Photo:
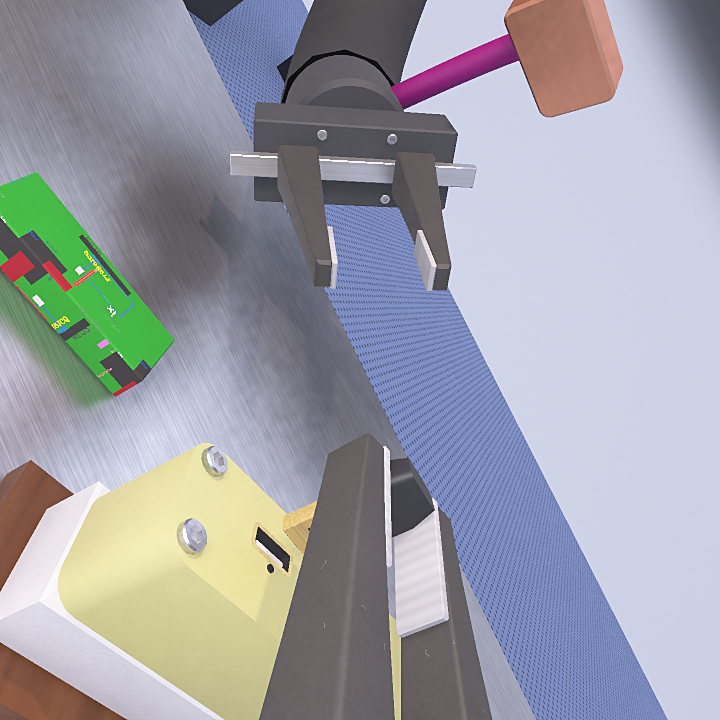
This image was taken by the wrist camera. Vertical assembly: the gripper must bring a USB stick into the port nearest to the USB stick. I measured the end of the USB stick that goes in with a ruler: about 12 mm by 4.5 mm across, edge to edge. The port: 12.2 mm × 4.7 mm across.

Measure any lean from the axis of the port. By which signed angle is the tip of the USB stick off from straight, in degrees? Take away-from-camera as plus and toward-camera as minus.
-10°
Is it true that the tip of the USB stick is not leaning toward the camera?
No
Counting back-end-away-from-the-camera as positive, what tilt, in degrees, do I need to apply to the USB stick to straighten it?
-10 degrees
